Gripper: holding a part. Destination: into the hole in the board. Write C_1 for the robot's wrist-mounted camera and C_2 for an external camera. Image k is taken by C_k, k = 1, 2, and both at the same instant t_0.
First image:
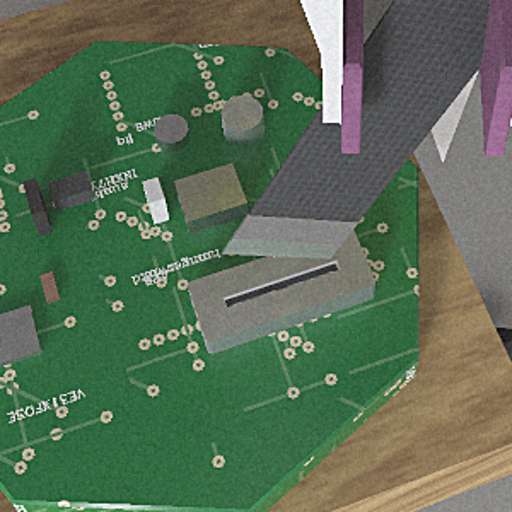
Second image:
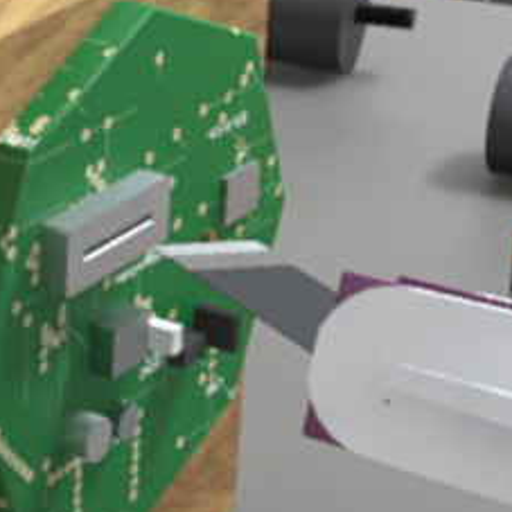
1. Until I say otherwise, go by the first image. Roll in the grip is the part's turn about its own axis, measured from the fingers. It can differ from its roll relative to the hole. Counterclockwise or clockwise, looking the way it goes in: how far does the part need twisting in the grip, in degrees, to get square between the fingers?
clockwise, 16 degrees

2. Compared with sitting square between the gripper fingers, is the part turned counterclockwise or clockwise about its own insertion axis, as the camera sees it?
Counterclockwise

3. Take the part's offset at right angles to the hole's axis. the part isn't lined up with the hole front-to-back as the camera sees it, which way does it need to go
back, away from the camera

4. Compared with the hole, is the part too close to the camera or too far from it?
Too close

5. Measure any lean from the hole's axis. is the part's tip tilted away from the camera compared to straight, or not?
no

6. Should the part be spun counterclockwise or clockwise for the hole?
Counterclockwise

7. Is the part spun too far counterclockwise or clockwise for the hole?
Clockwise

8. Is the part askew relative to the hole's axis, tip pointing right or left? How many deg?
26° left

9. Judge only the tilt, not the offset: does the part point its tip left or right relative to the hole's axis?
left

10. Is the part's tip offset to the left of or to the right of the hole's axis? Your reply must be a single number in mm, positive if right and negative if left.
0
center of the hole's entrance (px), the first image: [281, 283]
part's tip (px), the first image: [277, 255]
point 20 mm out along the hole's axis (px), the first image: [277, 225]
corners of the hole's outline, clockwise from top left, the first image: [224, 299], [335, 262], [338, 268], [226, 305]
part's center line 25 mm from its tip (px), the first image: [349, 156]
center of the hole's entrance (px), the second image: [119, 236]
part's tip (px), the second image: [204, 244]
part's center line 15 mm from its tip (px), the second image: [260, 281]
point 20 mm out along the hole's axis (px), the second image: [235, 266]
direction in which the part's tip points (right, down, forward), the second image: [-0.39, -0.41, 0.83]
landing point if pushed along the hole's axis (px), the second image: [122, 223]
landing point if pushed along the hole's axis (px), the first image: [280, 295]

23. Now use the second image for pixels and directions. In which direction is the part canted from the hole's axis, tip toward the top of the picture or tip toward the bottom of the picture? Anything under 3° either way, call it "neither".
up

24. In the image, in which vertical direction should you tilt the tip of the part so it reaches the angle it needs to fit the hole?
Down
